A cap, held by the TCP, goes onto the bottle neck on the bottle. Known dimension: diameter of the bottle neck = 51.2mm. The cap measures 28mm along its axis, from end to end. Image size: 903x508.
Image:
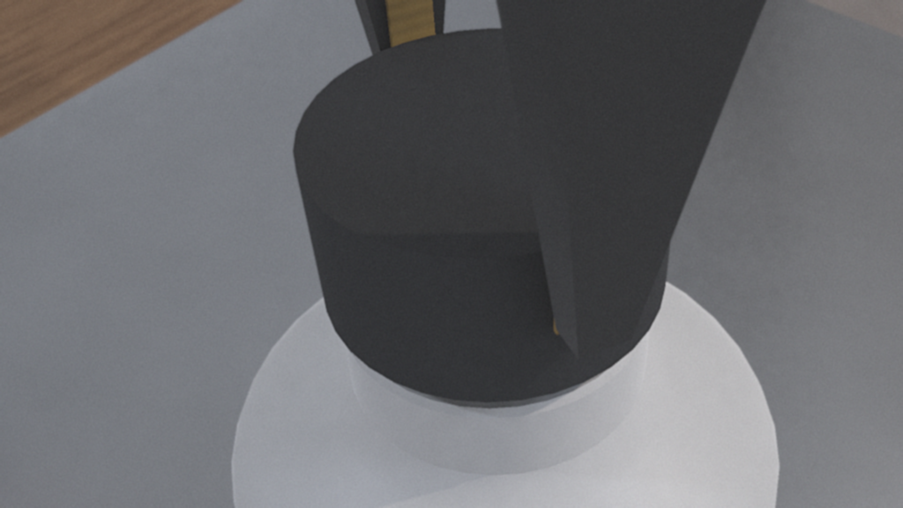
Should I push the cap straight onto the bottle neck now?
Yes. It's lined up and straight, so guide it straight on.
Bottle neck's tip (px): (493, 289)
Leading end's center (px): (492, 269)
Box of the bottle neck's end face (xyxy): [344, 194, 645, 407]
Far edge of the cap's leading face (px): (487, 165)
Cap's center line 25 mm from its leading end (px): (485, 143)
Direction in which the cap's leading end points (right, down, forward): [0.07, 0.73, 0.68]
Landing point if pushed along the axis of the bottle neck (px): (493, 289)
